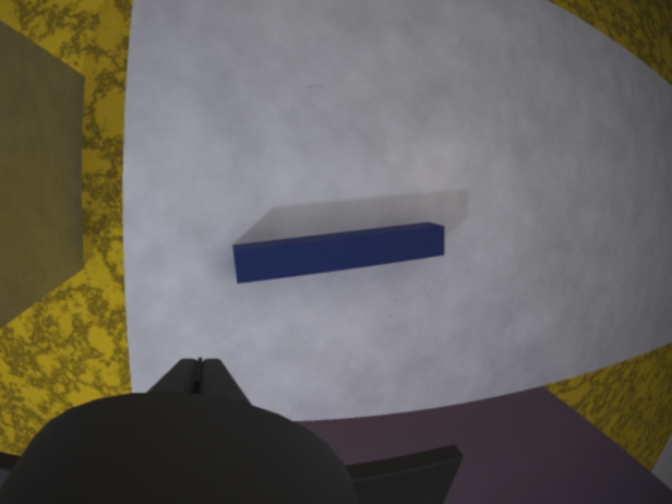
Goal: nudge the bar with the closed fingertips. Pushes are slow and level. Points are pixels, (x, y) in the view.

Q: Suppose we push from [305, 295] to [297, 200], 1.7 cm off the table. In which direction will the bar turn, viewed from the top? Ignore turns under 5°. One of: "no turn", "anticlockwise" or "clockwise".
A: clockwise
